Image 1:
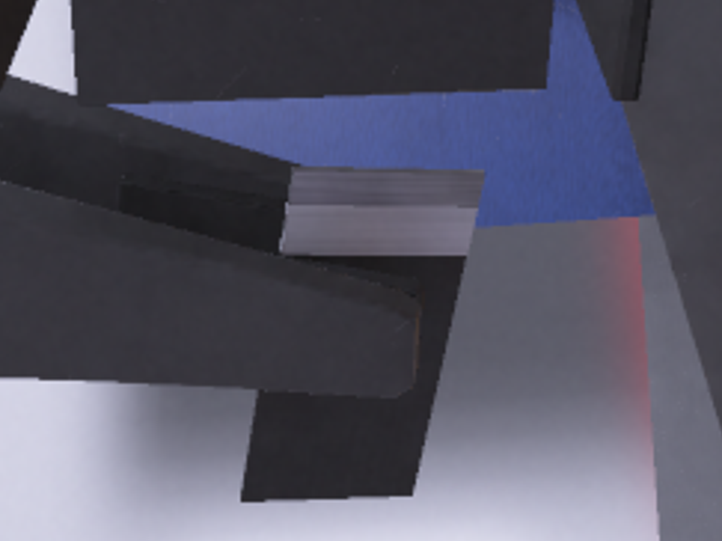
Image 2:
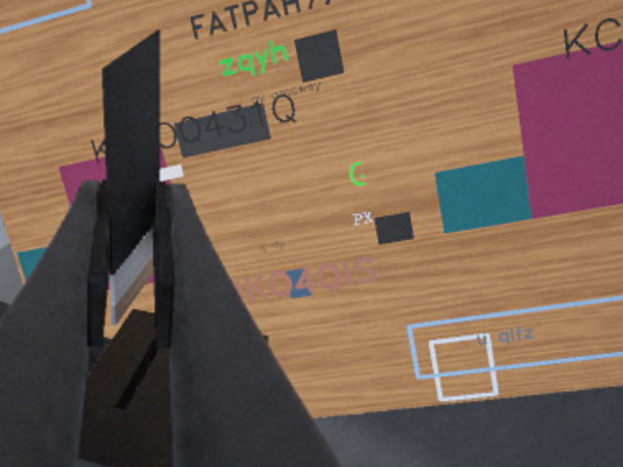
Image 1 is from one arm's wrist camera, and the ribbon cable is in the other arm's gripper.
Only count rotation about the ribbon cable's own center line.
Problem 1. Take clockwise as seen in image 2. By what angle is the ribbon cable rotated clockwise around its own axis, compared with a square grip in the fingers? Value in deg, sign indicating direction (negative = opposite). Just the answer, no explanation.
22.9

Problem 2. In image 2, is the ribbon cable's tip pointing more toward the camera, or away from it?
away

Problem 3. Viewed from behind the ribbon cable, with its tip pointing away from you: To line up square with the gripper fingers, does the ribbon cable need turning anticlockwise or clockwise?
anticlockwise

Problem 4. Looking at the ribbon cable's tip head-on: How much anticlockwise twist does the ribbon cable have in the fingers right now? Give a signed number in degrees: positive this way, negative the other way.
22.9
